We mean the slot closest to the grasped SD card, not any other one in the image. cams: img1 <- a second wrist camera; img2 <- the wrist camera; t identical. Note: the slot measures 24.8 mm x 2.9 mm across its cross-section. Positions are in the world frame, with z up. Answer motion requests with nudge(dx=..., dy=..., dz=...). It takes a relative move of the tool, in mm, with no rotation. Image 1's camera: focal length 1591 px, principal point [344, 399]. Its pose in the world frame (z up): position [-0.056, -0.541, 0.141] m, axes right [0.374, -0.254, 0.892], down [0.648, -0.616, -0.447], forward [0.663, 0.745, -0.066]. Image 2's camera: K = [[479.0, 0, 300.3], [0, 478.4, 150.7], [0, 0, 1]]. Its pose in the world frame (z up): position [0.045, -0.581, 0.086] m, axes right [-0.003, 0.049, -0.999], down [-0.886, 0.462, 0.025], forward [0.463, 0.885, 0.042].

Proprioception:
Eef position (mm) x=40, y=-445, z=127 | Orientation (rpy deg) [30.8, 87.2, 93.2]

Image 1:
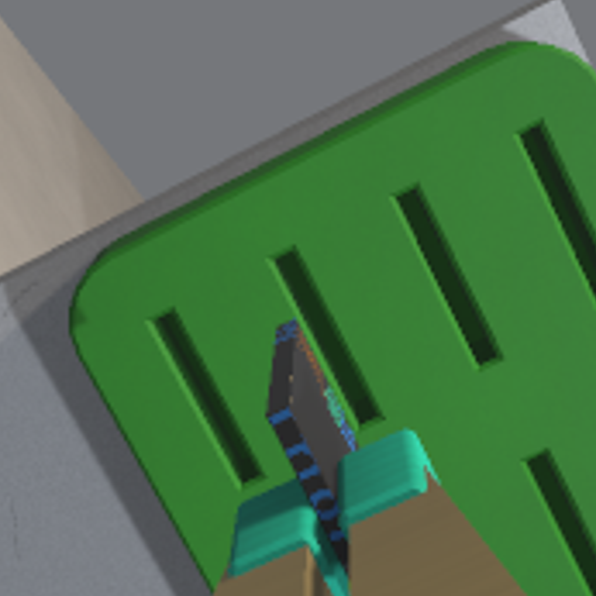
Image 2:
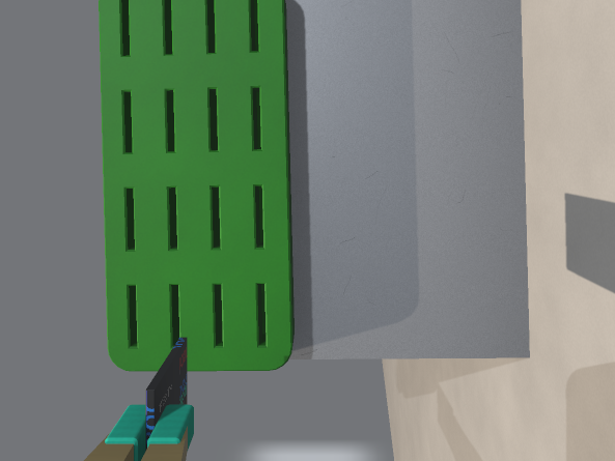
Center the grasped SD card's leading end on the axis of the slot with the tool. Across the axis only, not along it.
nudge(dx=1, dy=-1, dz=0)
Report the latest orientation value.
[30.8, 87.2, 93.2]
